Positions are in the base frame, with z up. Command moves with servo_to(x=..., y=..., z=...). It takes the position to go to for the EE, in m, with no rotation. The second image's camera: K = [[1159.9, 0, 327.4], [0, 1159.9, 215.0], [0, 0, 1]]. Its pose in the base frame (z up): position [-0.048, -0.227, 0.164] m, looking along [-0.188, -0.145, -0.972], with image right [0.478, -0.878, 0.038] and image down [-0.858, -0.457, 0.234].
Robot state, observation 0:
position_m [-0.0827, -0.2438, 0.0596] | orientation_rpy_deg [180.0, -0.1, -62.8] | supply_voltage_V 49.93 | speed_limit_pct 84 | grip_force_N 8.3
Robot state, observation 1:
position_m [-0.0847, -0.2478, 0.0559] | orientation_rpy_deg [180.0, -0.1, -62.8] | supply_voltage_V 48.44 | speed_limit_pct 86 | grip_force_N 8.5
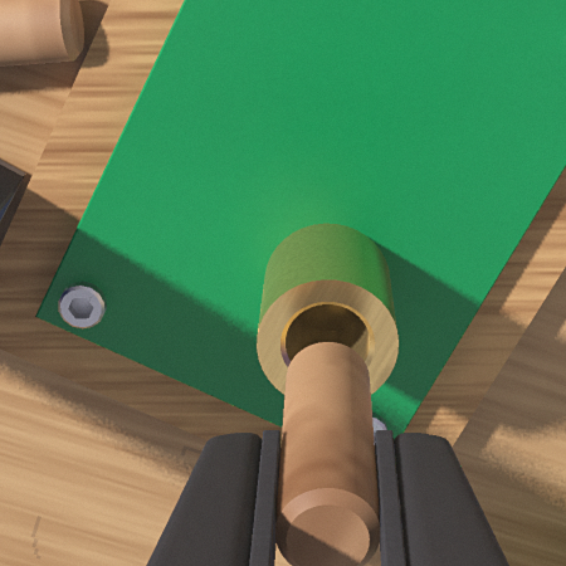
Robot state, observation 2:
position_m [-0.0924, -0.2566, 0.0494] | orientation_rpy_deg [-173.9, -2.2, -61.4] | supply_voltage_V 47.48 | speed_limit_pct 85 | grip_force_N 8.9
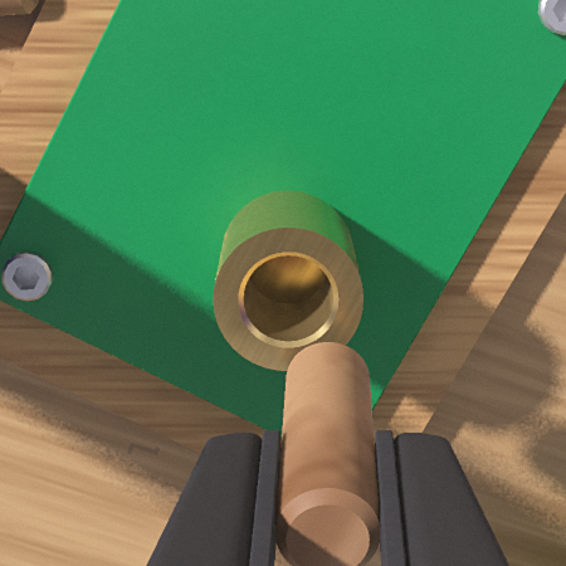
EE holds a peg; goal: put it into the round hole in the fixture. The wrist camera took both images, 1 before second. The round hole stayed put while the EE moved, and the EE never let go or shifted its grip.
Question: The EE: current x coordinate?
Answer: -0.0924

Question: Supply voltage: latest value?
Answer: 47.48 V

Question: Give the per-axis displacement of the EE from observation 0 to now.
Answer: [-0.0097, -0.0128, -0.0102]
